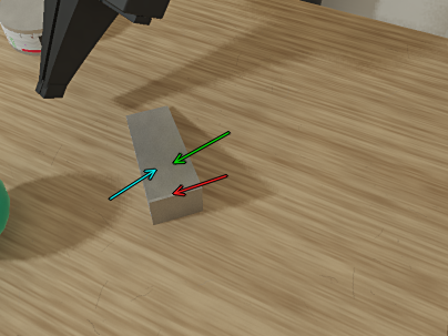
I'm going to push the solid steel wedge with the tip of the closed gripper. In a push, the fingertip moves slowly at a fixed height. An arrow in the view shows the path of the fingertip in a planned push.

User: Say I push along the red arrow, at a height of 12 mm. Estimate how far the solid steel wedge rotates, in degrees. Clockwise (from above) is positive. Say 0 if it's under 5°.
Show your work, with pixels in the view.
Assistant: The push goes from (226, 175) to (174, 193).
In the view, it goes mostly left.
The center of mass is at (164, 167).
The push's line passes below the center of mass.
Pushing left, below the center of mass, turns it clockwise.
Answer: 24
